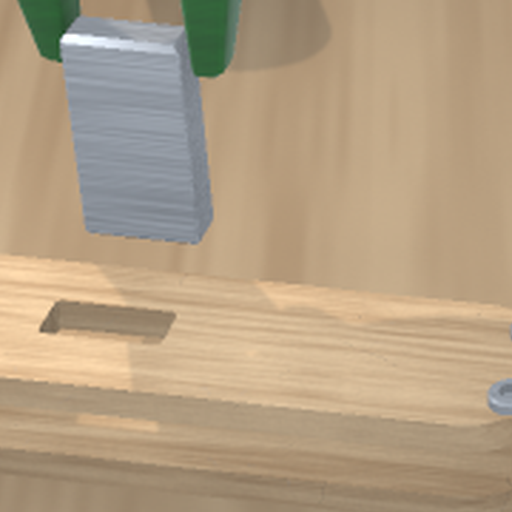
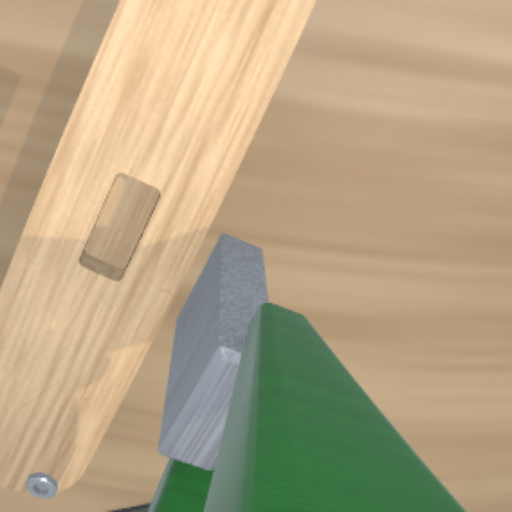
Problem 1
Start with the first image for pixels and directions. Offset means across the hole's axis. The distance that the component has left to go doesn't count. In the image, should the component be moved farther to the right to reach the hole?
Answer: No
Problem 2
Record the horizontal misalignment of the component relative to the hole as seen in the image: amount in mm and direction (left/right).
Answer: 6.8 mm right
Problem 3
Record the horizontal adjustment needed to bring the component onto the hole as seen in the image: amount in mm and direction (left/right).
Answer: 6.8 mm left
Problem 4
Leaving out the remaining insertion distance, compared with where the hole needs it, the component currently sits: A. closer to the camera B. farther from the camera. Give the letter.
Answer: B
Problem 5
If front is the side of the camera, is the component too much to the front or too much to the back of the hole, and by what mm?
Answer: Too much to the back, 14.4 mm.
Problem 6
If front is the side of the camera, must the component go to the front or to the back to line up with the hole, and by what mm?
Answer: To the front, 14.4 mm.
